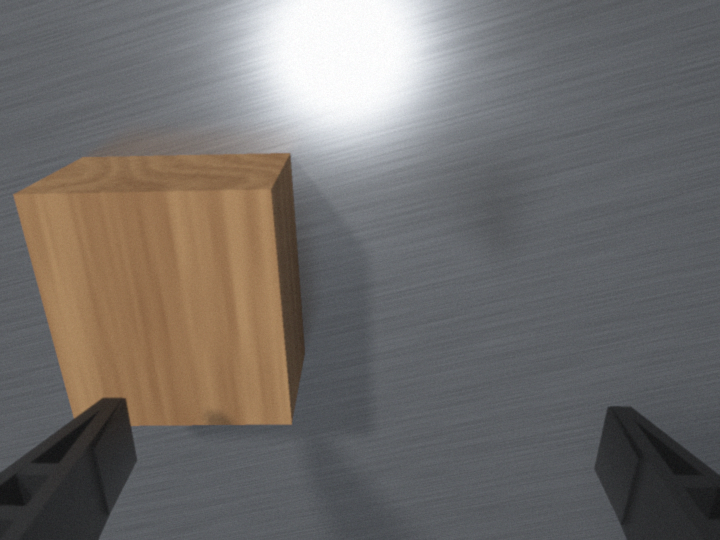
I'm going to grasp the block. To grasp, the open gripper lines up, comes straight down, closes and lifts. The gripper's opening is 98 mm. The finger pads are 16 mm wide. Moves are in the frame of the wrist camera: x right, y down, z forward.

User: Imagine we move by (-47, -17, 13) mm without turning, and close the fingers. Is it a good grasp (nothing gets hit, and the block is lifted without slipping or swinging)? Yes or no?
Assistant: No
